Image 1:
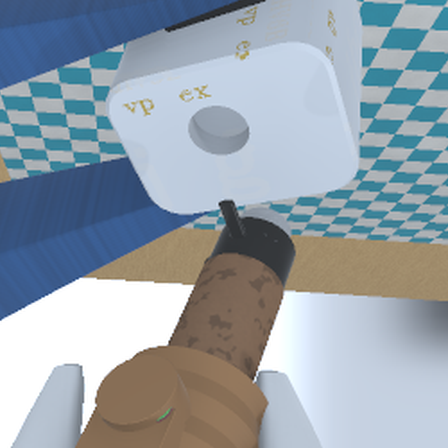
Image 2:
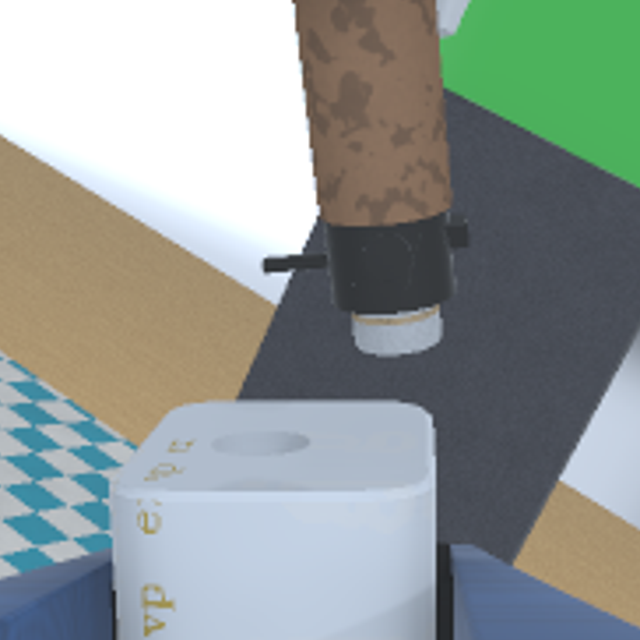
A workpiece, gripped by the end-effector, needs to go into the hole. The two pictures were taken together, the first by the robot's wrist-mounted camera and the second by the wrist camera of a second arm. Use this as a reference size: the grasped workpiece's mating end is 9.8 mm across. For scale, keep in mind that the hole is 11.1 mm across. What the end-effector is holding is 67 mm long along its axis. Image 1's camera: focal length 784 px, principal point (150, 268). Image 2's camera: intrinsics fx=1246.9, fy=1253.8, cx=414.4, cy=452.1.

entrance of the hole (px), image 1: (218, 131)
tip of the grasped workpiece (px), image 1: (265, 227)
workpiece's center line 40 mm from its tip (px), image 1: (193, 402)
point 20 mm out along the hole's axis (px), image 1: (202, 208)
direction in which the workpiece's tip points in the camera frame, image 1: [0.36, -0.69, 0.63]
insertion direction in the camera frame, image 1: [0.19, -0.74, 0.64]
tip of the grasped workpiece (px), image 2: (398, 341)
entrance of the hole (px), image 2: (260, 442)
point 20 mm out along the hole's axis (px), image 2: (254, 260)
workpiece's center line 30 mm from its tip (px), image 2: (370, 64)
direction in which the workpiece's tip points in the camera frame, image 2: [0.09, 0.91, 0.40]
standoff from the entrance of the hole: 10.5 mm
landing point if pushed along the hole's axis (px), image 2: (398, 431)
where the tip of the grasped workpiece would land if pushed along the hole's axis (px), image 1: (270, 188)
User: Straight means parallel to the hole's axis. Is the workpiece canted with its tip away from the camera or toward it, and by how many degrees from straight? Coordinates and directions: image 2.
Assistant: Tip away from the camera, 8°
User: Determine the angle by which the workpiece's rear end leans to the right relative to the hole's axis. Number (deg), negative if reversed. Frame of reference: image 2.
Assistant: -6
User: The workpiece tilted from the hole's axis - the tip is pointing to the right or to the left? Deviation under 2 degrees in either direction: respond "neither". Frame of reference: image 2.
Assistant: right
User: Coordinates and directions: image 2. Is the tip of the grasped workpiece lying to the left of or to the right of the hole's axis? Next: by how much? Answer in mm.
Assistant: right, 15.6 mm
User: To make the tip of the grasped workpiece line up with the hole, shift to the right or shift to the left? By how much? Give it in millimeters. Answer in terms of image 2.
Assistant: left, 15.6 mm
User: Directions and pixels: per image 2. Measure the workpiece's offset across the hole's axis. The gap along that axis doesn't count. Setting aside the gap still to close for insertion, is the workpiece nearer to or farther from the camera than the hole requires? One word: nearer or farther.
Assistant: farther
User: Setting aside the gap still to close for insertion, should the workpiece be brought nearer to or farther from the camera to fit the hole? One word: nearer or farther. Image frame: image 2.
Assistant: nearer
